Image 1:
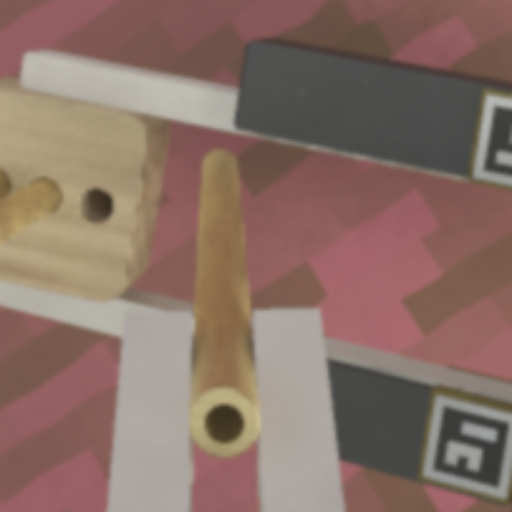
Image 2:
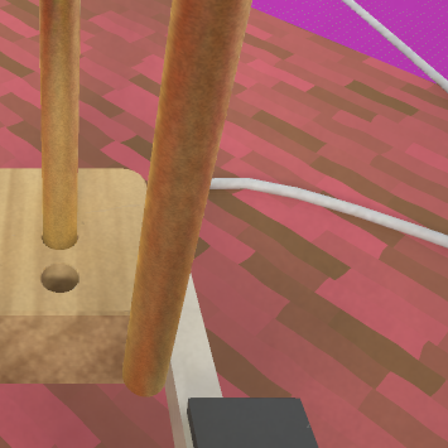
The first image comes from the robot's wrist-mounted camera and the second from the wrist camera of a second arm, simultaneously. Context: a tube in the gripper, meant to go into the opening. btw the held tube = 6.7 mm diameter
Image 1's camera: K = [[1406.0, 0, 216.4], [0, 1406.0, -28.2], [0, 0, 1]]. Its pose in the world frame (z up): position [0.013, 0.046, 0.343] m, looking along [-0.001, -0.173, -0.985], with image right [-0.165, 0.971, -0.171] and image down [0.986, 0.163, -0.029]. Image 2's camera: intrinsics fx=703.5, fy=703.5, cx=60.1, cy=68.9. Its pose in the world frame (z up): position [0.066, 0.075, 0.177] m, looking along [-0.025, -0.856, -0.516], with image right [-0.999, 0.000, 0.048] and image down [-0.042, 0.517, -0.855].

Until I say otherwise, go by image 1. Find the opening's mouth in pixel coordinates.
[96, 206]

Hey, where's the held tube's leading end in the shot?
[219, 167]

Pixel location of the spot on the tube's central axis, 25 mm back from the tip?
[220, 194]

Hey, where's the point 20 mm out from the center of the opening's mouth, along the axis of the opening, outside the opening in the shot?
[66, 226]

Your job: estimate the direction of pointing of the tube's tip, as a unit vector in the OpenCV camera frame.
[0.00, -0.04, 1.00]

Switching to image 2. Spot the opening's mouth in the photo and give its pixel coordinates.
[59, 277]

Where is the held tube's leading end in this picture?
[144, 374]

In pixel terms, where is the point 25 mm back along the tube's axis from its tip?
[160, 285]

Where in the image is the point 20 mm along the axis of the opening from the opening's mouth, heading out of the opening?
[59, 193]

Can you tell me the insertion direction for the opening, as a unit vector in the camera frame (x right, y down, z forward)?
[0.00, 0.86, 0.51]

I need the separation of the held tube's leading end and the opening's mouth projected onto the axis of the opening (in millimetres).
4.3 mm

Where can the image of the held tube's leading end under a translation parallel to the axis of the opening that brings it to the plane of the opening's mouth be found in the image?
[142, 392]

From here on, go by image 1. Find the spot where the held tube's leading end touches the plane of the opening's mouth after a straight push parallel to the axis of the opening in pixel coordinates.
[224, 163]

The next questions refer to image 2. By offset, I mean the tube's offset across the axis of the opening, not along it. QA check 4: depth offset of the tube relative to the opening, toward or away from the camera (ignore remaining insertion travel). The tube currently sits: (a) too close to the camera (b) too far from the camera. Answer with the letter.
a

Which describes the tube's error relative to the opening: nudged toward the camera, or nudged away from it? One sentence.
It's nudged toward the camera.

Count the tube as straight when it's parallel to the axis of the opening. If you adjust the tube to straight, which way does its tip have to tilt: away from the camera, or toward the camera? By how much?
Toward the camera, 11 degrees

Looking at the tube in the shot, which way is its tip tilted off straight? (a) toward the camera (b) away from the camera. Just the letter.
b

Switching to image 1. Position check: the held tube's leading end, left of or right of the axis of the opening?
Right

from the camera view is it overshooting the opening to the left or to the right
to the right
